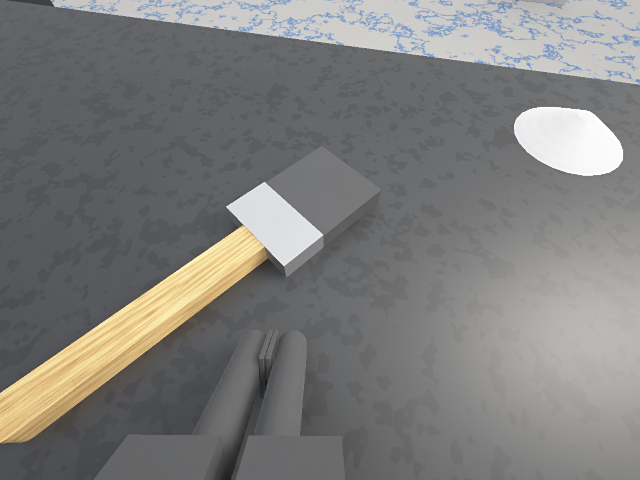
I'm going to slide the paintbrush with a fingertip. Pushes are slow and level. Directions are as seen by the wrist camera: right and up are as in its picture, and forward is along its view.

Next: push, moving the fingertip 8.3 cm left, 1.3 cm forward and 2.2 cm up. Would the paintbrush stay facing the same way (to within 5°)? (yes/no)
no

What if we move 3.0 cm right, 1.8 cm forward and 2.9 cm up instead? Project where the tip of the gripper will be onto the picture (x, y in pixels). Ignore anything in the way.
(340, 276)
